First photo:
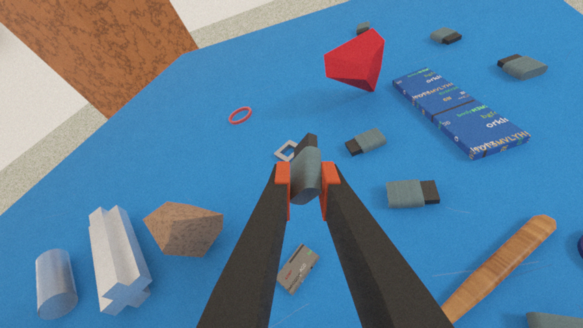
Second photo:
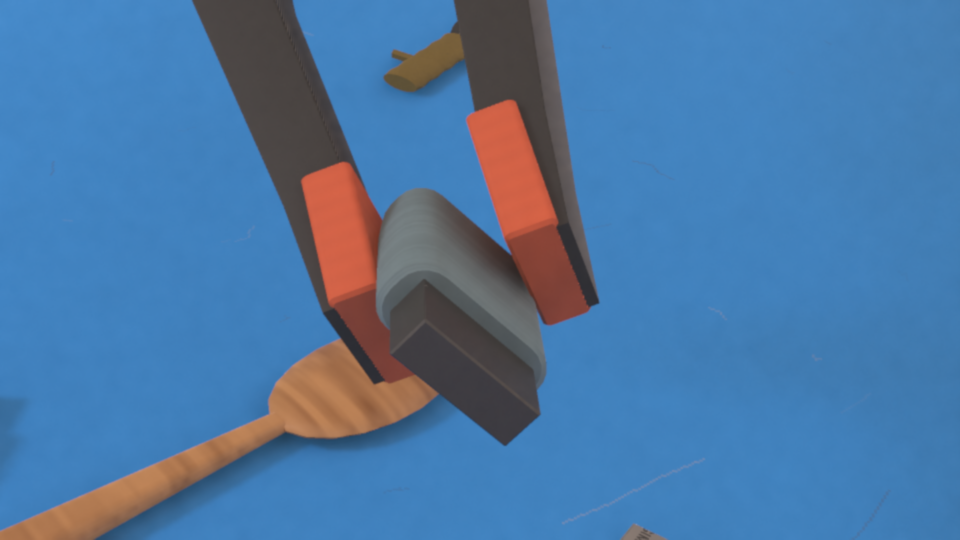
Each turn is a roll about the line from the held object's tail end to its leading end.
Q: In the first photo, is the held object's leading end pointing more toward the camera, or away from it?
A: away
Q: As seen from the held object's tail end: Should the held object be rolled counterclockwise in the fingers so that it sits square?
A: yes
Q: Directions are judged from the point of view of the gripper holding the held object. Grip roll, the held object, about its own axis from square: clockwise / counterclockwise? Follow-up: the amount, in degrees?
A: clockwise, 26 degrees
